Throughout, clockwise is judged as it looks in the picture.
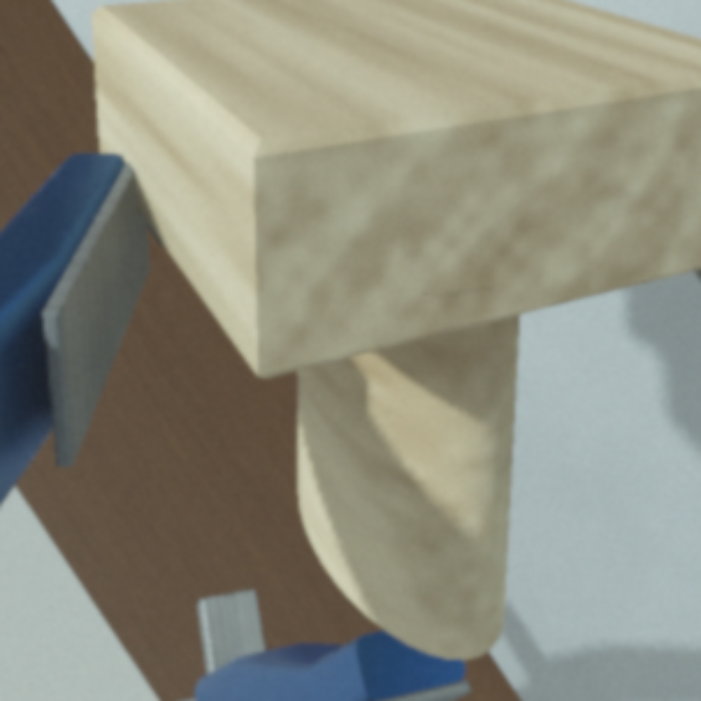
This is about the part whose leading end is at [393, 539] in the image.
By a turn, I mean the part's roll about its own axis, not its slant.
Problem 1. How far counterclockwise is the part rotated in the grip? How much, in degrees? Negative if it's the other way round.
+25
